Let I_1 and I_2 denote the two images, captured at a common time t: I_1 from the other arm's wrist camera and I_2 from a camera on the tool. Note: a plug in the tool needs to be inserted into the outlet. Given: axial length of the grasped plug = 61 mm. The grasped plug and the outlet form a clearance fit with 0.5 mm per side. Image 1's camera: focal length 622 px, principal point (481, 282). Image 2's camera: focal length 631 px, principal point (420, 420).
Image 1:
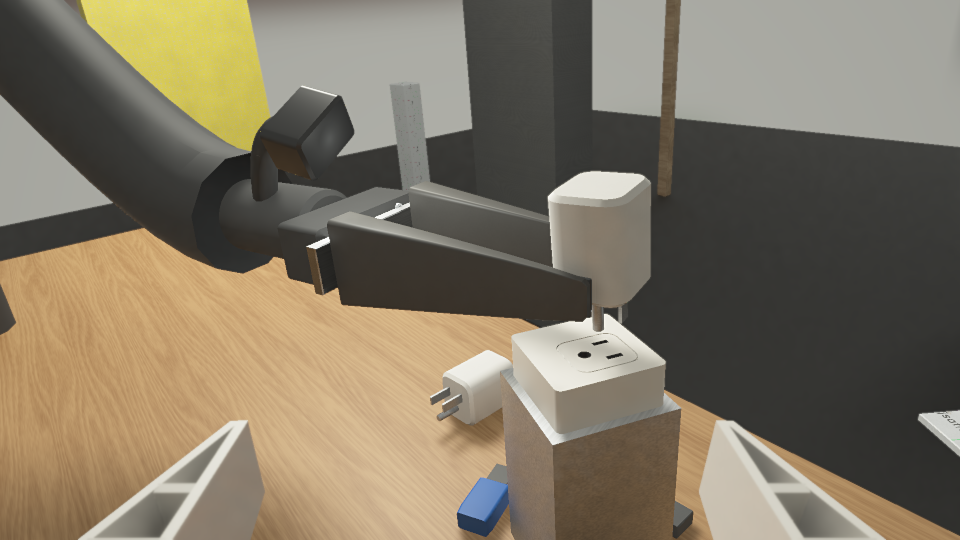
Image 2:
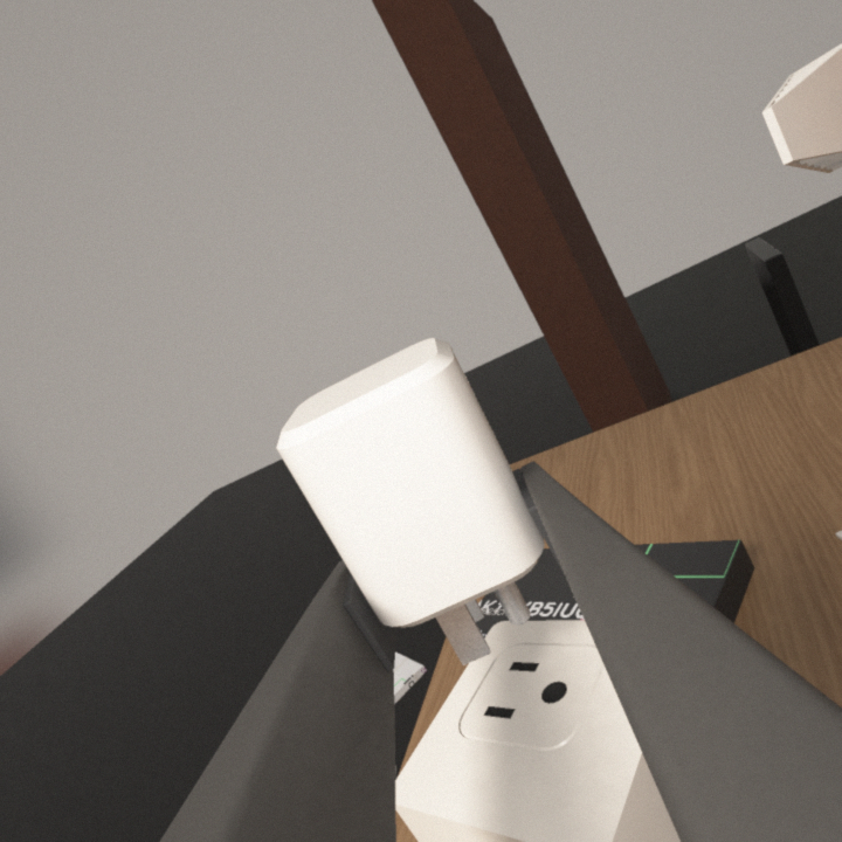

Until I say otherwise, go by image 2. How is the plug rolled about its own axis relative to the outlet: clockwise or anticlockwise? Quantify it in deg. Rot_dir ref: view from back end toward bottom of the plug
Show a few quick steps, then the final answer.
Across its bottom, its midline runs from (461, 645) to (531, 614)
Matched to the outlet, that would run from (466, 628) to (528, 631)
So it's rolled about 37° anticlockwise
Answer: 37 deg anticlockwise
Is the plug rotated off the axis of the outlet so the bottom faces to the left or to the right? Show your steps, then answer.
Bottom at (496, 629)
50 mm back along its center line: (387, 429)
If it were straight, that would be at (377, 433)
The difference has a component of 10.8 px to the right
At about 5.15 px/mm, that's 10.8 / 5.15 = 2.1 mm
Its back end leans asin(2.1 / 50) = 2° that way, so its bottom points to the left
Answer: Left
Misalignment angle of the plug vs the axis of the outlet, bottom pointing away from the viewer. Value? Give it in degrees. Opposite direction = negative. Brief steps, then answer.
Bottom at (496, 629)
50 mm back along its center line: (387, 429)
If it were straight, that would be at (377, 433)
The difference has a component of 1.6 px toward the viewer
At about 1.06 px/mm, that's 1.6 / 1.06 = 1.5 mm
Its back end leans asin(1.5 / 50) = 2° that way, so its bottom points away from the viewer
Answer: 2
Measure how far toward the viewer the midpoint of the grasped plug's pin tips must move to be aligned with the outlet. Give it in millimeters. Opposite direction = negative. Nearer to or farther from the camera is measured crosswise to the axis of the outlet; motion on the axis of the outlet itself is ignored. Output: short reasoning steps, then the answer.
Image 2: bottom at (496, 629), outlet at (531, 690)
Image 1: bottom at (604, 323), outlet at (596, 351)
Let g be the gap along the axis, d the offset away from image 2's camera, and s the offset to the right in image 2
s ≈ 0.3 mm
In image 2 it looks 13.5 mm out along the axis: 0.8 g + 0.61 d = 13.5
In image 1 it looks 3.1 mm across the axis (right is positive): 0.98 d - 0.22 s = 3.1
Solving: g = 14.4 mm, d = 3.2 mm
Answer: 3.2
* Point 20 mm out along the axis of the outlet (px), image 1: (596, 310)
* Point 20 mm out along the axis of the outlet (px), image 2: (487, 617)
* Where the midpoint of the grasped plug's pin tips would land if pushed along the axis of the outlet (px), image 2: (527, 681)
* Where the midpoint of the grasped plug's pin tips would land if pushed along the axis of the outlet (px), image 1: (603, 353)
